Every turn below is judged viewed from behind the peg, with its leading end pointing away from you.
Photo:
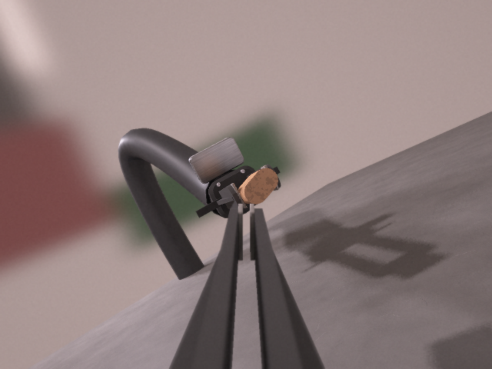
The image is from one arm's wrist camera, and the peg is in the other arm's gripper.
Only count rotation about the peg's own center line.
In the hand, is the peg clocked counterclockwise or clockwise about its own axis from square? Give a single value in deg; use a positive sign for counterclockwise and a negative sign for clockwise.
-20
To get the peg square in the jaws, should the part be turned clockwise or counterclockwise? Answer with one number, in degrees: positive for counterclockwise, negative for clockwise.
20
